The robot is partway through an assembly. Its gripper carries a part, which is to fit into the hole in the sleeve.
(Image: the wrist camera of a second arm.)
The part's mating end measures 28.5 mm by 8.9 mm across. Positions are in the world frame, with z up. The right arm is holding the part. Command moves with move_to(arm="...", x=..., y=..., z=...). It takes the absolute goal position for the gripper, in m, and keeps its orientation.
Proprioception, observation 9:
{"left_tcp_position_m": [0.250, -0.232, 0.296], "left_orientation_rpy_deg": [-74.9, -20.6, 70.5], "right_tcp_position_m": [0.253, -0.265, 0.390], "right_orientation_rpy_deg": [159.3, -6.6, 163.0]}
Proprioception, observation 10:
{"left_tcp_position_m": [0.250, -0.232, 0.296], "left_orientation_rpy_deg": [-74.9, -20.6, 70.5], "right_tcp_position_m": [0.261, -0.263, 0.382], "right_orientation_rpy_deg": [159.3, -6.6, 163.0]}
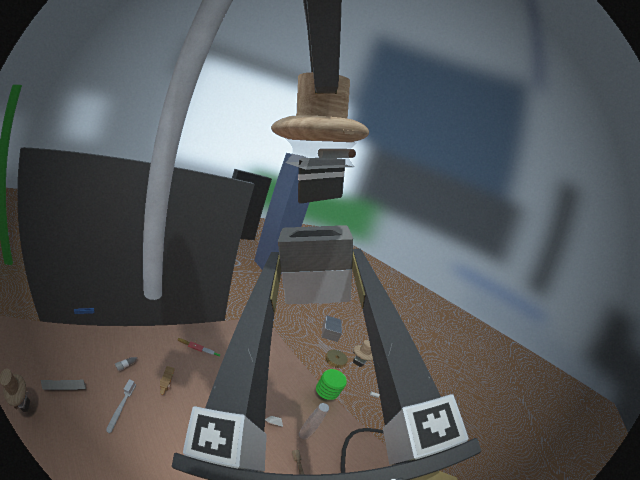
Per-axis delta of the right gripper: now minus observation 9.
[0.008, 0.002, -0.008]
